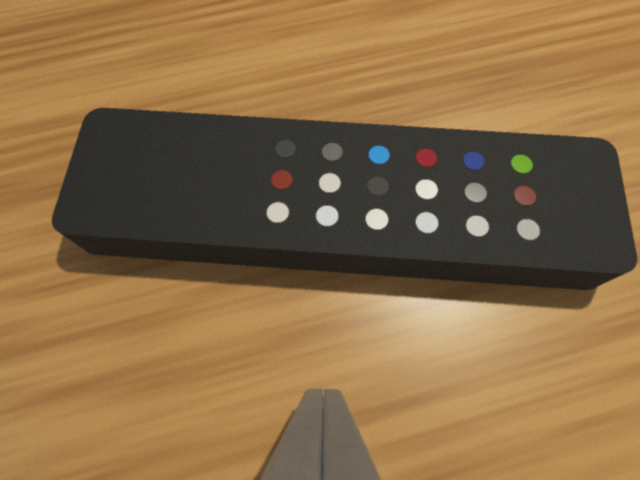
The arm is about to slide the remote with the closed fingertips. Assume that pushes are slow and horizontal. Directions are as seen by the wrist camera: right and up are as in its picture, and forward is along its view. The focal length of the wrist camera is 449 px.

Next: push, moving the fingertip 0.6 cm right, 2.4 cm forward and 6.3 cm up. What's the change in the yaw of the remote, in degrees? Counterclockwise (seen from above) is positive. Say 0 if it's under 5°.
0
